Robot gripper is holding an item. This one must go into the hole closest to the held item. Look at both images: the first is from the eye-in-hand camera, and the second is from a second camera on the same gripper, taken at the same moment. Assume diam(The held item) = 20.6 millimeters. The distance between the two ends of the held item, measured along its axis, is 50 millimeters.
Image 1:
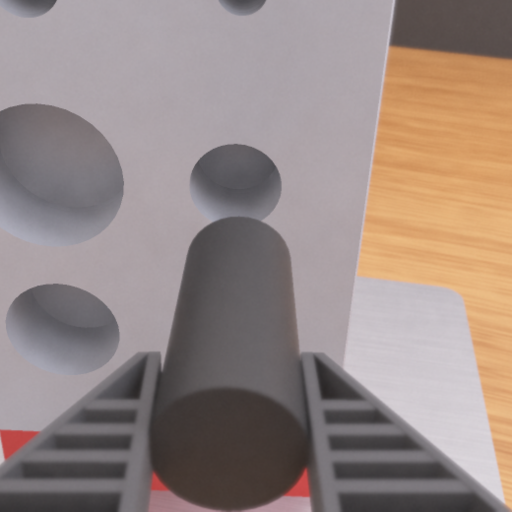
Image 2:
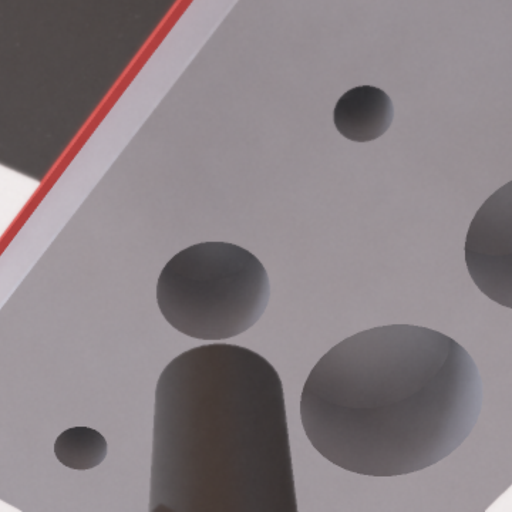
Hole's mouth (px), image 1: [235, 187]
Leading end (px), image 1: [238, 264]
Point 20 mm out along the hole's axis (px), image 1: [232, 227]
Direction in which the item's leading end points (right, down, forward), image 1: [0.02, -0.41, 0.91]
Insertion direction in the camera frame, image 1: [0.03, -0.47, 0.88]
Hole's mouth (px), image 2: [213, 291]
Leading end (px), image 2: [219, 395]
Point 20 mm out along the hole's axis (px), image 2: [219, 354]
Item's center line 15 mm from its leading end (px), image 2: [221, 466]
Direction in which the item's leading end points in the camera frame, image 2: [0.01, -0.39, 0.92]
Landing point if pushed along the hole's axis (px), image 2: [208, 284]
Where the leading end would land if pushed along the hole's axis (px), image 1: [242, 190]
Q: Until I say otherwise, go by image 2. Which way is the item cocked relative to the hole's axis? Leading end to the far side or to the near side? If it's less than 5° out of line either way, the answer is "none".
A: none
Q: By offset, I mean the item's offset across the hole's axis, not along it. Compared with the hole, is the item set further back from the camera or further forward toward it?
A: Further forward
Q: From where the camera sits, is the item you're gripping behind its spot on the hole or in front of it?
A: In front
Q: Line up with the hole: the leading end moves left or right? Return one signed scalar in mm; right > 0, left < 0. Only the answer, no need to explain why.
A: 0.7
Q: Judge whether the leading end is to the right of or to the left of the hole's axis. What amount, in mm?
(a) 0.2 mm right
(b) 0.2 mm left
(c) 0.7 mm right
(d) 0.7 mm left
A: d
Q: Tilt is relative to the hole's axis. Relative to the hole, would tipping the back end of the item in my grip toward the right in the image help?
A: Yes
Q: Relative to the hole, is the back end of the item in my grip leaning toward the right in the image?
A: No
